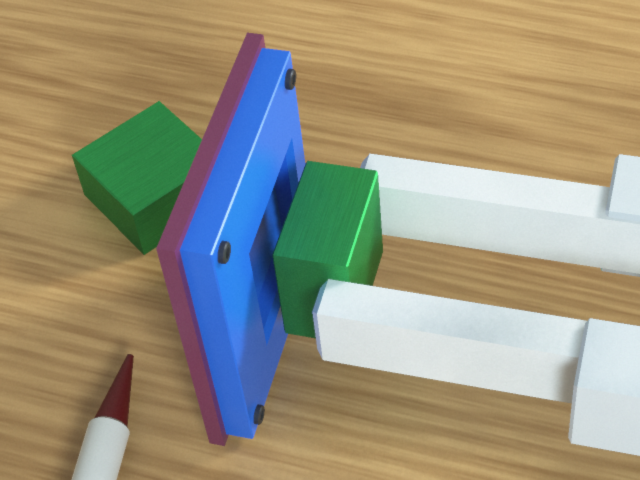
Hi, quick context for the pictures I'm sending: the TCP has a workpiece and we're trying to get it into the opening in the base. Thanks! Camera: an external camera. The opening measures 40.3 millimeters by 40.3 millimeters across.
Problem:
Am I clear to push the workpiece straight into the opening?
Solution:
Yes. It's lined up and straight, so push it straight in.
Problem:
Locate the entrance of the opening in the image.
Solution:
(279, 242)
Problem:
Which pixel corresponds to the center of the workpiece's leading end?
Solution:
(295, 247)
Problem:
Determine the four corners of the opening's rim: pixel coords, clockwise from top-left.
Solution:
(290, 146), (303, 233), (267, 336), (251, 252)
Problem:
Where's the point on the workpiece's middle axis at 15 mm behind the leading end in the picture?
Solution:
(344, 255)
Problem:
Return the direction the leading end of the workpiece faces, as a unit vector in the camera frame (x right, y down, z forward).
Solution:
[-0.96, -0.15, 0.22]
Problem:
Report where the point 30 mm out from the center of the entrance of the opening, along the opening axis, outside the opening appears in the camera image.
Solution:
(378, 258)
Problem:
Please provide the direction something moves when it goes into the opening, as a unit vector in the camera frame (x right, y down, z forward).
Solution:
[-0.96, -0.15, 0.22]
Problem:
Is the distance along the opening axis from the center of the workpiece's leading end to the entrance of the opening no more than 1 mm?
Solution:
No
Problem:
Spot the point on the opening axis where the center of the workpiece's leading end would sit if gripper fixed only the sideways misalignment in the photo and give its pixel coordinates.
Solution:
(294, 244)
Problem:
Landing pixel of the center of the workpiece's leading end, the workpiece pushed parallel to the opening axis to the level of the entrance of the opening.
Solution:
(279, 244)
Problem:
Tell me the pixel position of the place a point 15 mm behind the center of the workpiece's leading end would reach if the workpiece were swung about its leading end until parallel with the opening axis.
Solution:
(344, 255)
